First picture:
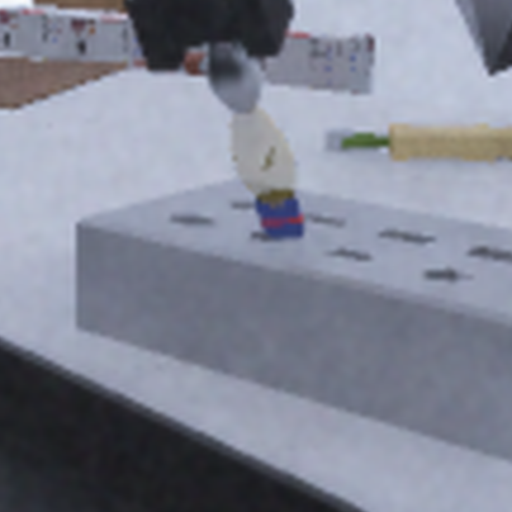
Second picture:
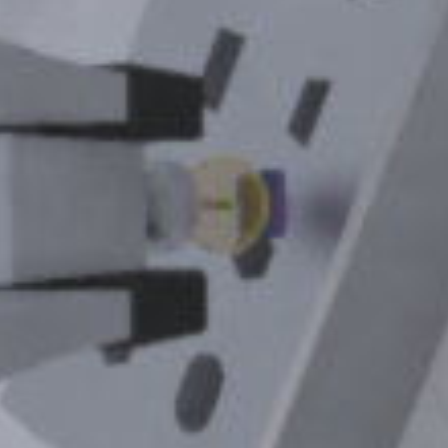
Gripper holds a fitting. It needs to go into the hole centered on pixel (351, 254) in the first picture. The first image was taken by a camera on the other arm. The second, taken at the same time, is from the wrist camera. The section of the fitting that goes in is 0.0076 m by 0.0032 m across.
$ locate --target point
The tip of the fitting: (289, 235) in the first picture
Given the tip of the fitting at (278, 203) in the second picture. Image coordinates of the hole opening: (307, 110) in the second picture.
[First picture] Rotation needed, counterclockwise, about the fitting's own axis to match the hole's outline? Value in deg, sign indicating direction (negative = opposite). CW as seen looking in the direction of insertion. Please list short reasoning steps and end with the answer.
Across its tip, its midline runs from (277, 236) to (302, 234)
Matched to the hole, that would run from (279, 233) to (300, 237)
So it's rolled about 23° counterclockwise
Answer: -23

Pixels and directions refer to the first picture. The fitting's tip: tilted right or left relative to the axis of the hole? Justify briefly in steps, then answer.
Tip at (289, 235)
30 mm back along its center line: (242, 97)
If it were straight, that would be at (291, 70)
The difference has a component of 46.6 px left
At about 5.85 px/mm, that's 46.6 / 5.85 = 8.0 mm
Its tail end leans asin(8.0 / 30) = 15° that way, so its tip points right
Answer: right

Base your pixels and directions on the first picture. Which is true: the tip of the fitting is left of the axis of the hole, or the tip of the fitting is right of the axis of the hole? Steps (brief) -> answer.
Tip at (289, 235), hole at (351, 254)
Gap along the axis ≈ 2.1 mm
Pushed straight in, it lands at (289, 246)
Its miss has a component of 62.3 px left
Scale that way ≈ 5.76 px/mm
Offset = 62.3 / 5.76 = 10.8 mm
Answer: left

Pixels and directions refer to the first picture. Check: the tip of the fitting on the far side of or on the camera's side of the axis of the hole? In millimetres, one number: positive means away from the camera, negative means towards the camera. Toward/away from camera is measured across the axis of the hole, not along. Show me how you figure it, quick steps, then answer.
The first picture: tip at (289, 235), hole at (351, 254)
The second picture: tip at (278, 203), hole at (307, 110)
Let g be the gap along the axis, d the offset away from the first picture's camera, and s the offset to the right in the first picture
s ≈ -10.8 mm
In the first picture it looks 3.0 mm out along the axis: 0.96 g + 0.26 d + 0.01 s = 3.0
In the second picture it looks 11.3 mm across the axis (down is positive): 0.51 d - 0.86 s = 11.3
Solving: g = 2.2 mm, d = 3.9 mm
Answer: 3.9

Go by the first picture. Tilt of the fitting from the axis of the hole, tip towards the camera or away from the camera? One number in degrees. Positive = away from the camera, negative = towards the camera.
22

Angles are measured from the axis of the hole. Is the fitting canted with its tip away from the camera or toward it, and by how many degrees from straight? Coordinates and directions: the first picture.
Tip away from the camera, 22°
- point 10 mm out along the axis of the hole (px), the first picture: (352, 199)
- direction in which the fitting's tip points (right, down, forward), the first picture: [0.35, 0.83, 0.43]
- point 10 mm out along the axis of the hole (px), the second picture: (247, 91)
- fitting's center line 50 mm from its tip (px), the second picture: (83, 207)
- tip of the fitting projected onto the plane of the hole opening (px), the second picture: (290, 206)
